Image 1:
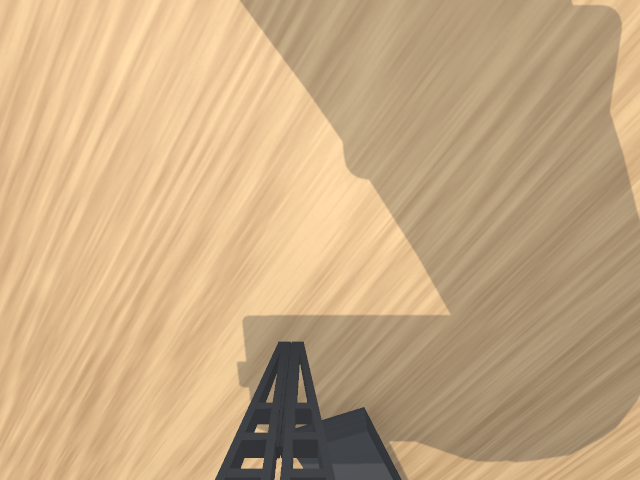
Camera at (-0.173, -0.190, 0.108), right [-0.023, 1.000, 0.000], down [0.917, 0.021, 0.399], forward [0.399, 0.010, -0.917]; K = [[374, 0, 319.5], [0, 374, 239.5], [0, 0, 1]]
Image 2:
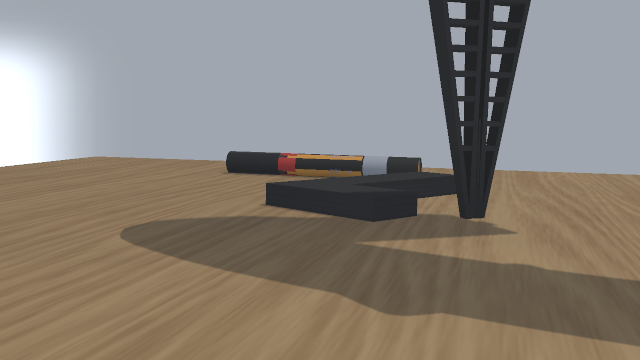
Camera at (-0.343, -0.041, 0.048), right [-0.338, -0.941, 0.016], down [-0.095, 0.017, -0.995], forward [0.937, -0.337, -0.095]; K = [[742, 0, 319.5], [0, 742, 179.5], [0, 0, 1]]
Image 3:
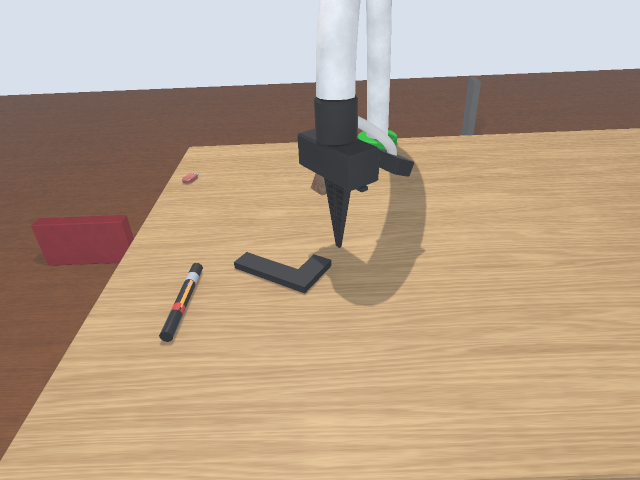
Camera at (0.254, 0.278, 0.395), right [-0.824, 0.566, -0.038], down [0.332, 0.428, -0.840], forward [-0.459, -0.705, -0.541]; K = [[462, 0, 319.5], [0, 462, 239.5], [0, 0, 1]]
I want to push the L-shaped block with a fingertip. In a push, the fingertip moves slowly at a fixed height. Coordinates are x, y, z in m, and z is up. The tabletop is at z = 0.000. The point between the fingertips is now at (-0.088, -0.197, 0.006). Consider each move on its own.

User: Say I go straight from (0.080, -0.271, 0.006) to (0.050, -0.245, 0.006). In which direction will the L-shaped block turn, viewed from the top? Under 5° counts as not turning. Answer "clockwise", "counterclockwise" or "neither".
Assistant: neither

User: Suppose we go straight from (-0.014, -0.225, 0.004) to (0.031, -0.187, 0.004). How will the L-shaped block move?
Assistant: It slides, and turns counterclockwise by about 25° (seen from above).

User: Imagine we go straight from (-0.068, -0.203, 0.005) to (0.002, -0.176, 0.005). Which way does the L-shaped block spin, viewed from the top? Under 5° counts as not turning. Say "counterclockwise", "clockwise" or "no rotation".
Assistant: clockwise

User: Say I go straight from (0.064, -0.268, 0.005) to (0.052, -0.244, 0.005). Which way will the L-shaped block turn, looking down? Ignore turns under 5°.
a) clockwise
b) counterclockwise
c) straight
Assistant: c

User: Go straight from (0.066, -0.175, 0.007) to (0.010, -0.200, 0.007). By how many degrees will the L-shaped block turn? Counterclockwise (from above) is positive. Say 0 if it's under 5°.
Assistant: -16

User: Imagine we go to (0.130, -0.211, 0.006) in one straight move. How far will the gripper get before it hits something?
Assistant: About 0.043 m

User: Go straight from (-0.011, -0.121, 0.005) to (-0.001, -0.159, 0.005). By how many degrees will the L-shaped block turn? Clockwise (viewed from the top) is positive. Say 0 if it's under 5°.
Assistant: 0

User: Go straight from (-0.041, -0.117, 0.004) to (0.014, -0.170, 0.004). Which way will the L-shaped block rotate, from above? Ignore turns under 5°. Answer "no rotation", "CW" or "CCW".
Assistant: CW

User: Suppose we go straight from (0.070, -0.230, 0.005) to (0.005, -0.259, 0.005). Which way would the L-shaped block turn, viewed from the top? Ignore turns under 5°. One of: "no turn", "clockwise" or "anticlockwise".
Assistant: clockwise

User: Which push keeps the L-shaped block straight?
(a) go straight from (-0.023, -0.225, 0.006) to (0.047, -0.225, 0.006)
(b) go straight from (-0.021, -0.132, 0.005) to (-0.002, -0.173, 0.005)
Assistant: (b)

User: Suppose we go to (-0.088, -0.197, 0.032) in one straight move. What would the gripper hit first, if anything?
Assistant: Nothing

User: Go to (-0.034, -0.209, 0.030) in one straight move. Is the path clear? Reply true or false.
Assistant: true

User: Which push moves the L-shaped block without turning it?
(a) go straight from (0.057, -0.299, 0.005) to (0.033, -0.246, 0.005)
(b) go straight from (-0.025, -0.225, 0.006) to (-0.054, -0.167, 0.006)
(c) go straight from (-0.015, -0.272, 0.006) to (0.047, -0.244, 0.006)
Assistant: (a)
